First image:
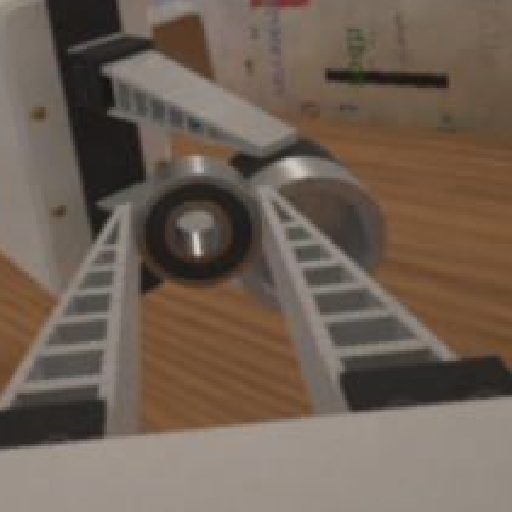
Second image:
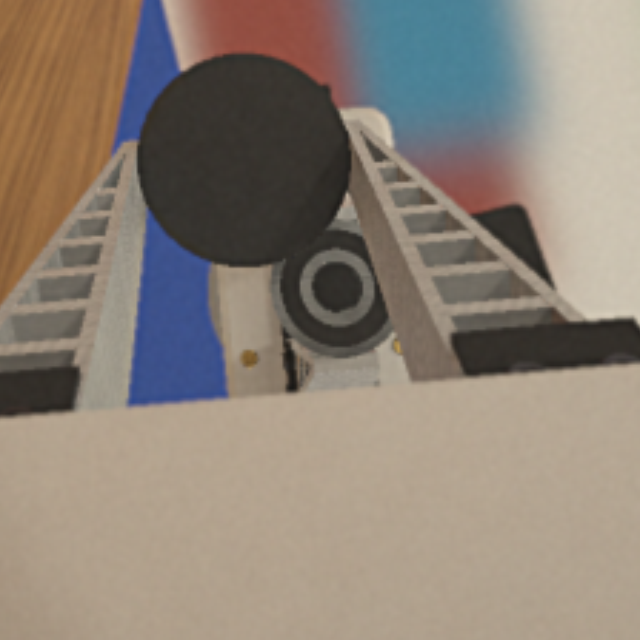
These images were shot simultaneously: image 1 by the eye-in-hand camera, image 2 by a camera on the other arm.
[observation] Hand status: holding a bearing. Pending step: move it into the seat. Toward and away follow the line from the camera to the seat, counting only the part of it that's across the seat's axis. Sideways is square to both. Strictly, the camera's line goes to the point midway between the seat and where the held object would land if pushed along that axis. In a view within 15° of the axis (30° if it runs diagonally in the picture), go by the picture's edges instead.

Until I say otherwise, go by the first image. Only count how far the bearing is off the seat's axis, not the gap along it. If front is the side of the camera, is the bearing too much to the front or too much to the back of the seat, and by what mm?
Too much to the front, 22 mm.
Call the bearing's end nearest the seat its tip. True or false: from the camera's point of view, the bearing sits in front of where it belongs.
True
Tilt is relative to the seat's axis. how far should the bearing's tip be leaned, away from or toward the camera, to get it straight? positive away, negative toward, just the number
-4°
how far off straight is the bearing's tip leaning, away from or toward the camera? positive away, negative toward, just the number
+4°
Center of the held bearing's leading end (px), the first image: [195, 211]
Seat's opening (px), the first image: [311, 248]
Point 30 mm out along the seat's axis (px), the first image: [371, 336]
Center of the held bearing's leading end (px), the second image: [337, 287]
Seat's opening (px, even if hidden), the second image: [243, 163]
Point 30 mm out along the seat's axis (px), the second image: [244, 169]
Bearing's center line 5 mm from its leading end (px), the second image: [335, 287]
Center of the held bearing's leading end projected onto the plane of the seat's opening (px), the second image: [338, 288]
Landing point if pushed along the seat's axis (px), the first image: [193, 208]
